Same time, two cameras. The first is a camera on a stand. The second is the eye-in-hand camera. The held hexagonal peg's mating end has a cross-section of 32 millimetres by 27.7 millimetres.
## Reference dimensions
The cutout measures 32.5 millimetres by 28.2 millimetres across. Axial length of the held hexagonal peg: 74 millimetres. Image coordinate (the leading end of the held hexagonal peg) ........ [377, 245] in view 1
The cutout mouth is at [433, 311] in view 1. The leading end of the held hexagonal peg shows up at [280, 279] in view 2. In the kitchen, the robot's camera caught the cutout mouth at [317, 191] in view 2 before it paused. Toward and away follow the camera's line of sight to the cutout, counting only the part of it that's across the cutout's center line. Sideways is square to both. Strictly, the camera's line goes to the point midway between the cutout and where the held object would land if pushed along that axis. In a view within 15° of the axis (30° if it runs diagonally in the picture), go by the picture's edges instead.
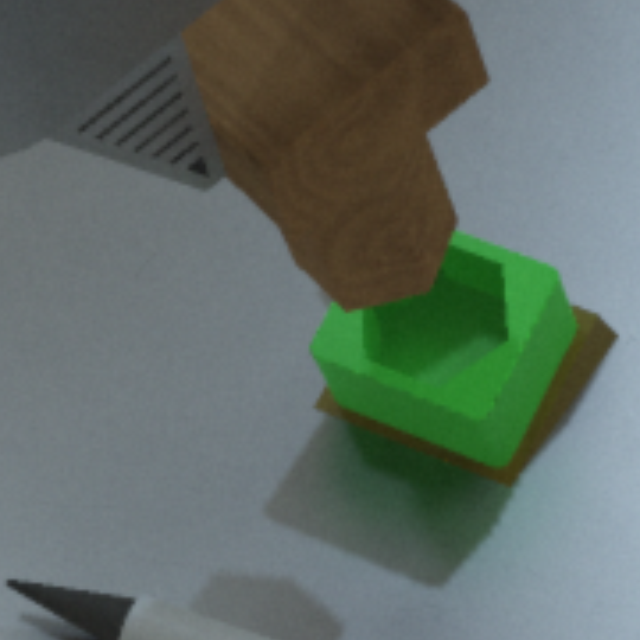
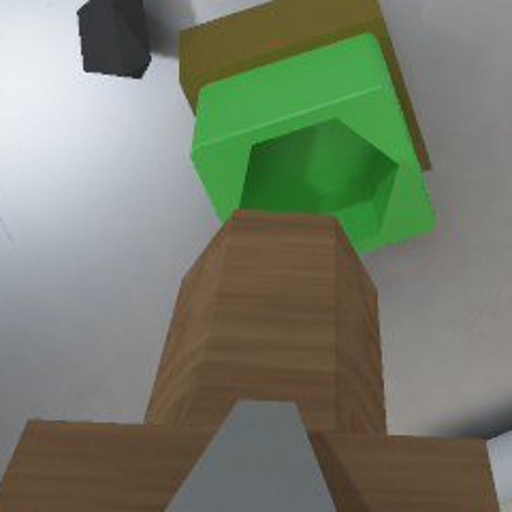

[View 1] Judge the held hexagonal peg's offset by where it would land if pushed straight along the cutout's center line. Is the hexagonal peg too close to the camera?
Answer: No.
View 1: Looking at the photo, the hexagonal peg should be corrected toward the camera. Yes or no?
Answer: Yes
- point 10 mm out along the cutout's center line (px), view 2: [321, 224]
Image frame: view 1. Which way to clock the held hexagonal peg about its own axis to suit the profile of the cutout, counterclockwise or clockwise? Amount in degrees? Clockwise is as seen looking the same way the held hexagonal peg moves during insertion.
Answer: counterclockwise, 22.2 deg
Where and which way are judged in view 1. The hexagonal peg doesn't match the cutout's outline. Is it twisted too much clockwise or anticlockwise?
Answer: clockwise
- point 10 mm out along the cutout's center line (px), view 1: [423, 288]
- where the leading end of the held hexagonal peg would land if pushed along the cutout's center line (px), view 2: [278, 200]
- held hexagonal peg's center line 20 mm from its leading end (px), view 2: [271, 369]
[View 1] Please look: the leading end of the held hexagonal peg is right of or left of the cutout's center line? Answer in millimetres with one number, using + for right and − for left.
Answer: -5
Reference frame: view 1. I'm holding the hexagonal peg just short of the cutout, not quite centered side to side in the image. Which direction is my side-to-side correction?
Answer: Rightward.
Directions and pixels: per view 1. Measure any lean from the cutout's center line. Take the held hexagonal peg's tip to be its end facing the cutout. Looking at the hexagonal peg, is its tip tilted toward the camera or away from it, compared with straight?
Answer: toward
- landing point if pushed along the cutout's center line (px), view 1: [400, 294]
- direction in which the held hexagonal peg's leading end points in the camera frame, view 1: [0.24, 0.56, 0.79]
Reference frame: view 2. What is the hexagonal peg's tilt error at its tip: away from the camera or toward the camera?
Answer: The tip is off by 3.6° away from the camera.
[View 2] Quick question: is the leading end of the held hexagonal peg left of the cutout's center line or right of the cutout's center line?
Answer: left
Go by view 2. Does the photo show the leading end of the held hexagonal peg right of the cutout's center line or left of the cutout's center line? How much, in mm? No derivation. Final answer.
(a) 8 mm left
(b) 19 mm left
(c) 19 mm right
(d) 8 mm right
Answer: a
